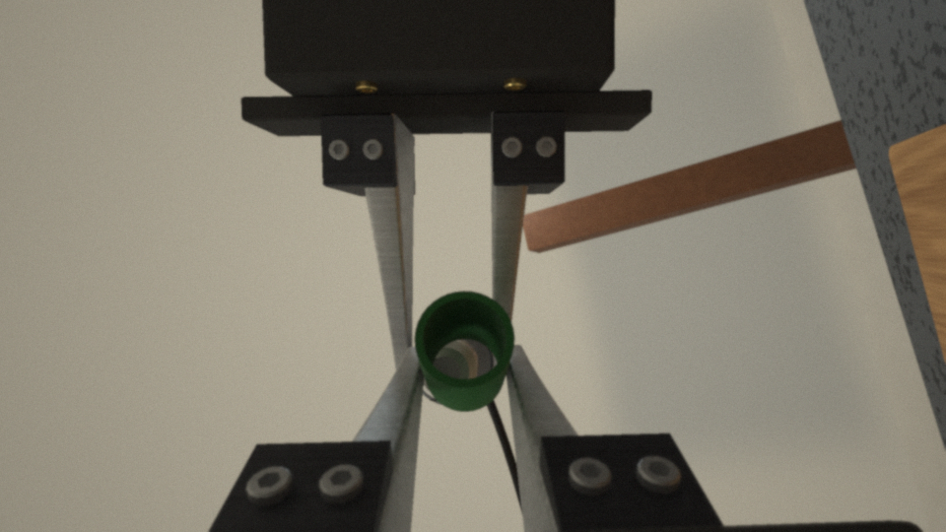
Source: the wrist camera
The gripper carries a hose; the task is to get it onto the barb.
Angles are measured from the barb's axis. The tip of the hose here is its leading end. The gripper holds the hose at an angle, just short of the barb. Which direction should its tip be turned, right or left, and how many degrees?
Right, 3.0 degrees

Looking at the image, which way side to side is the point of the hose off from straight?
Left

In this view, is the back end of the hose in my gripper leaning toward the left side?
No

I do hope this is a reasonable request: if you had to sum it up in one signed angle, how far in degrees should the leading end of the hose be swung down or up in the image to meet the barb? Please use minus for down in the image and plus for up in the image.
+19.5°

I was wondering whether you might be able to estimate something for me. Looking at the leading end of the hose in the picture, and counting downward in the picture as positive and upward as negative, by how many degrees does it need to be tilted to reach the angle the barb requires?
-19.5°

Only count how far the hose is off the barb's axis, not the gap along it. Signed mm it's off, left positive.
-5 mm

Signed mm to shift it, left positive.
5 mm

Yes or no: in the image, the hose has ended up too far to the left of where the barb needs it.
No
